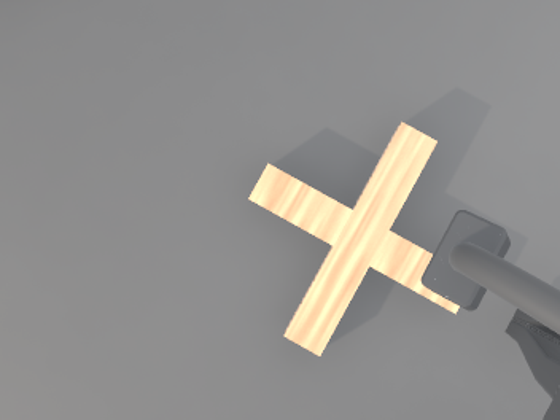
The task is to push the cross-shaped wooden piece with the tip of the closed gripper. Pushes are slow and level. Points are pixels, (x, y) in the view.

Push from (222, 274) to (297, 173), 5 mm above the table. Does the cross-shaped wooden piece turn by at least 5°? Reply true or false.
true
